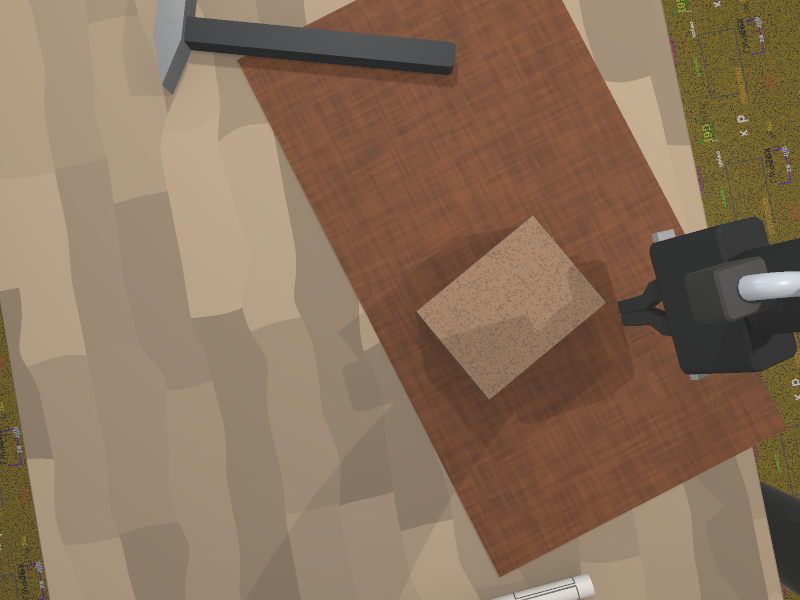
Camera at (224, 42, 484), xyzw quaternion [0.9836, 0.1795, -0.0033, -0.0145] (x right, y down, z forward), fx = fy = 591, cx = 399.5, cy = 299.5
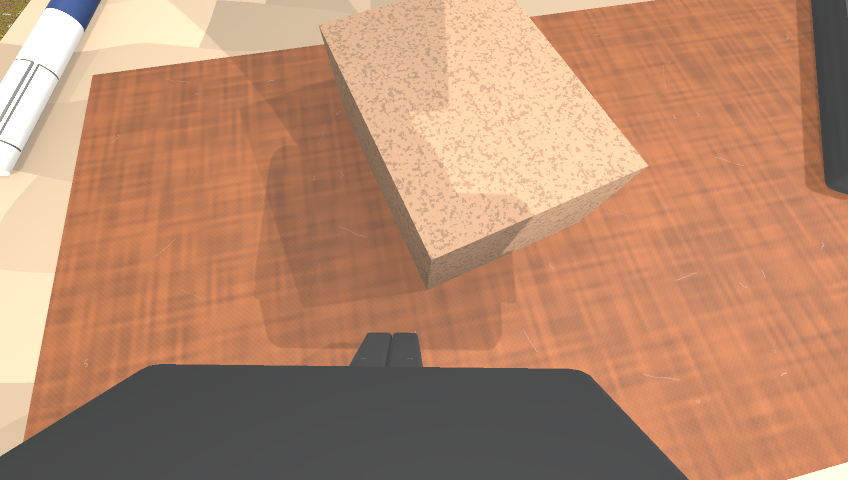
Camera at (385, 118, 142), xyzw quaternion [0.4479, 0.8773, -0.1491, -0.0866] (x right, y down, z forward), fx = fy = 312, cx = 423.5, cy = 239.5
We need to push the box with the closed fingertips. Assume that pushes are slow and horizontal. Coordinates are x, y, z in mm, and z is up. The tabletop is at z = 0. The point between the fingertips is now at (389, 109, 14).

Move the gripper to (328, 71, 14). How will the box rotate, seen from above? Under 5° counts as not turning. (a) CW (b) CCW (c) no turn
c

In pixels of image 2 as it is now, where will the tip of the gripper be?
(408, 183)

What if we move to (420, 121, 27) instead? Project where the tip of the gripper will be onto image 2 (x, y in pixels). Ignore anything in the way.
(359, 455)
